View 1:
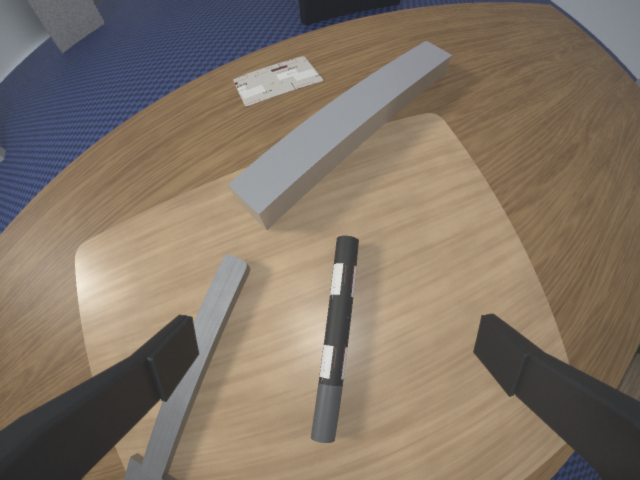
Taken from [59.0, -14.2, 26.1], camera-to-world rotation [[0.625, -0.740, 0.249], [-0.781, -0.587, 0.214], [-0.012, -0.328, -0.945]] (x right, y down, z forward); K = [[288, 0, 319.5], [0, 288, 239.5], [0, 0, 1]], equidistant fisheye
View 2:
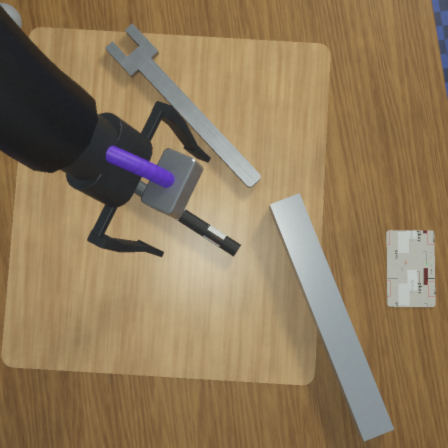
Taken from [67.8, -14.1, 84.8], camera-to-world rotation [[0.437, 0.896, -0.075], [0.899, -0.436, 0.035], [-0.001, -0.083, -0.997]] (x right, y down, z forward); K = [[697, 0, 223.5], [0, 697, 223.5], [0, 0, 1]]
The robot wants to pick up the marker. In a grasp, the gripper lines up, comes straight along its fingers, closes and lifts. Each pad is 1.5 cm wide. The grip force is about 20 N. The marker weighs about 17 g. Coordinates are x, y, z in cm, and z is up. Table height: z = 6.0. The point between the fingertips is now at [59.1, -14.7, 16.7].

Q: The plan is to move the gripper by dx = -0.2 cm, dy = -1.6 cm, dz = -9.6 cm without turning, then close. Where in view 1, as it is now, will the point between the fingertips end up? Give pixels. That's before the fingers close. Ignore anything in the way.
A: [348, 357]

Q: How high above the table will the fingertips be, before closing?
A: 1.1 cm

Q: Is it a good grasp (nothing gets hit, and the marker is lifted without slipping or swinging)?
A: Yes.
